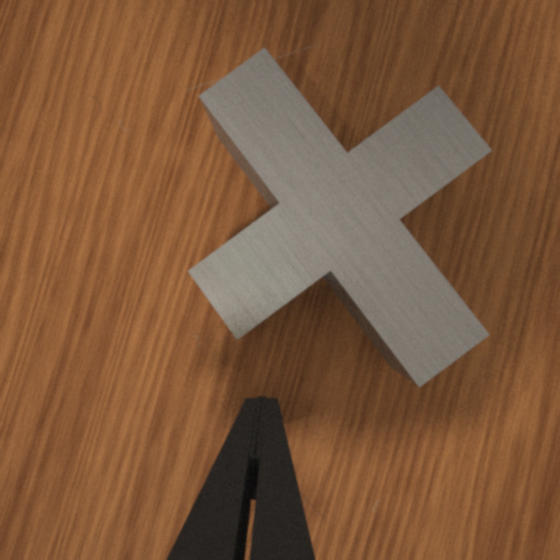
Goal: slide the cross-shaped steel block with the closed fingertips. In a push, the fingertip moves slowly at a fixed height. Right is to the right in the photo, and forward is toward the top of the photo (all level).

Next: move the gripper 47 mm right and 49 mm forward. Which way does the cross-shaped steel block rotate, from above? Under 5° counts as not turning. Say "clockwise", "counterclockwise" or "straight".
counterclockwise
